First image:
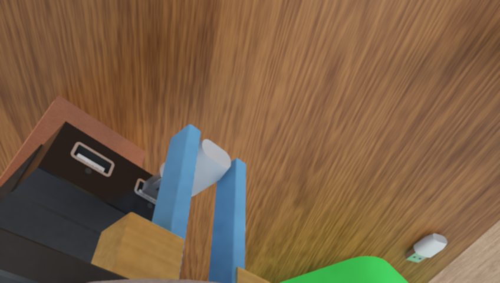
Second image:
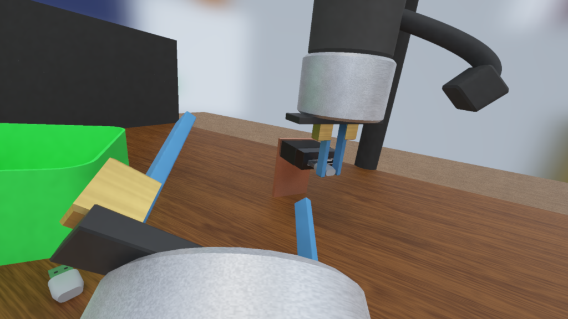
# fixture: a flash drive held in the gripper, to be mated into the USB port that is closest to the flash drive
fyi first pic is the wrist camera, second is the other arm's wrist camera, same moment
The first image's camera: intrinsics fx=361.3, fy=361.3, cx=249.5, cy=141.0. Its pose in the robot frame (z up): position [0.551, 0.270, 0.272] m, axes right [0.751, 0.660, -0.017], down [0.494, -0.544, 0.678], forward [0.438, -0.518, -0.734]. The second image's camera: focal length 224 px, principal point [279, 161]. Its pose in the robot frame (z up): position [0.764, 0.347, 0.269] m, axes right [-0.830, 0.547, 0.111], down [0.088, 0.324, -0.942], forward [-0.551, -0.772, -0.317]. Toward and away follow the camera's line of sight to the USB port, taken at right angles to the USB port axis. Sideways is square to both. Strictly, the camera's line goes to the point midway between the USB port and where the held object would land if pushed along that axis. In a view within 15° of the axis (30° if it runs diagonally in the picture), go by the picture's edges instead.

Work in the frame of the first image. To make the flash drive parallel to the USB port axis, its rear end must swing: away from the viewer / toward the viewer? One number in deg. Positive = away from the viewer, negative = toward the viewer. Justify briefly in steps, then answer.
If it were straight, the flash drive would be seen about 45° from end-on
It's seen about 45° from end-on
Its rear end leans 45 - 45 = 0°
So: 0

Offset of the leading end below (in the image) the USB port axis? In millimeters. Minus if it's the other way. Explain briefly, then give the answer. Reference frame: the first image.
Leading end at [156, 194], USB port at [152, 194]
Gap along the axis ≈ 1.3 mm
Pushed straight in, it lands at [154, 196]
Its miss has a component of 2.8 px toward the bottom of the picture
Scale that way ≈ 2.8 px/mm
Offset = 2.8 / 2.8 = 1.0 mm
So: 1.0

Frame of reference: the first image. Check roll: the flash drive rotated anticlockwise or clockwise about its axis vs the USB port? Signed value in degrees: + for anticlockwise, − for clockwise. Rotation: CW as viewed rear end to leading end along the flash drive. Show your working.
Across its leading end, its midline runs from [142, 187] to [169, 202]
Matched to the USB port, that would run from [142, 186] to [169, 202]
So it's rolled about 1° anticlockwise
So: 1

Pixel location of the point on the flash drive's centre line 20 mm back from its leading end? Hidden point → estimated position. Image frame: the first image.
[193, 169]

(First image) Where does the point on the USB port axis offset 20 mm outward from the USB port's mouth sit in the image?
[189, 168]

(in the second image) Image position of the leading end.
[313, 162]

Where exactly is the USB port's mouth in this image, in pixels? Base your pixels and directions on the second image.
[313, 162]

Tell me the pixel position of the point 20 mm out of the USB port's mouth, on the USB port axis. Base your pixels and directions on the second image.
[323, 168]

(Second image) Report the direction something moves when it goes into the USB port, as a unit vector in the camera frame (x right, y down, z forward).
[-0.46, -0.33, 0.83]

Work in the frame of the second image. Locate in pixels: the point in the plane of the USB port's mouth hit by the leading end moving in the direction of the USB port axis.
[312, 162]

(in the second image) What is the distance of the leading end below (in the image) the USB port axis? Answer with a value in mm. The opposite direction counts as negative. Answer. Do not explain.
0.0

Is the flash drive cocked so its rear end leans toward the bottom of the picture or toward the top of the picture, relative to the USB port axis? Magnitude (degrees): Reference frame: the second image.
0 deg

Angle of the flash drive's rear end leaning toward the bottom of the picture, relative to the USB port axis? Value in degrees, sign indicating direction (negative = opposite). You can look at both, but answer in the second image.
0
